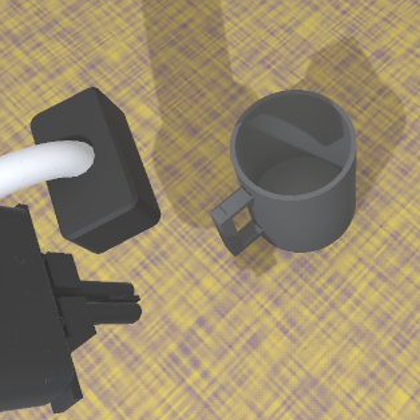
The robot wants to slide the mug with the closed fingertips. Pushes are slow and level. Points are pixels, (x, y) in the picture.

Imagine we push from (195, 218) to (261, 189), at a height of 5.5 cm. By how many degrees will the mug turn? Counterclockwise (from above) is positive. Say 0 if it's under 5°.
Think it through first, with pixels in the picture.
In the picture, it goes mostly right.
The center of mass is at (293, 184). Projected to the push's height, it's at (291, 176).
The push's line passes through the center of mass.
Pushing right, through the center of mass, slides it with almost no turn.
Answer: 0
